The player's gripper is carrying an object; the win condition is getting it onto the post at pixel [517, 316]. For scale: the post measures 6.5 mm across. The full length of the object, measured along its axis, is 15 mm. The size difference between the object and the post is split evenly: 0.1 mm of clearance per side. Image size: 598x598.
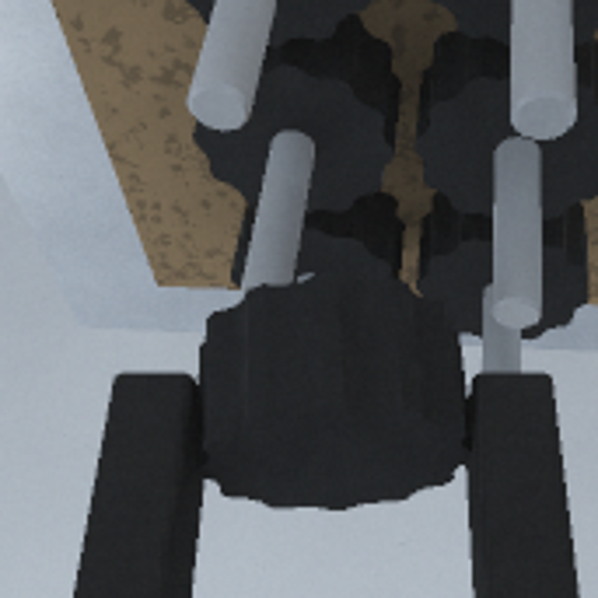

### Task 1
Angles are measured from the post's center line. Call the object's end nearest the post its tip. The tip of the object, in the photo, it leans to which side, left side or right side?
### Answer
left
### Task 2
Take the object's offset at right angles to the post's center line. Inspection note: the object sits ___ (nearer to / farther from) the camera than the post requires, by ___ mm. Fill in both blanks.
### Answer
Nearer to, 7.4 mm
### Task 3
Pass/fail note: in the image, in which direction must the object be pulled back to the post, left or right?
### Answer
Right
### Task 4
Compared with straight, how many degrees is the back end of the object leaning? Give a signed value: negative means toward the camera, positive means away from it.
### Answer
+6°
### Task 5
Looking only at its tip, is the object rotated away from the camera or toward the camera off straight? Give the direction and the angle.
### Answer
Toward the camera, 6°
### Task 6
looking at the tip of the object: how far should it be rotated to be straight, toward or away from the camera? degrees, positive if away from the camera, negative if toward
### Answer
+6°
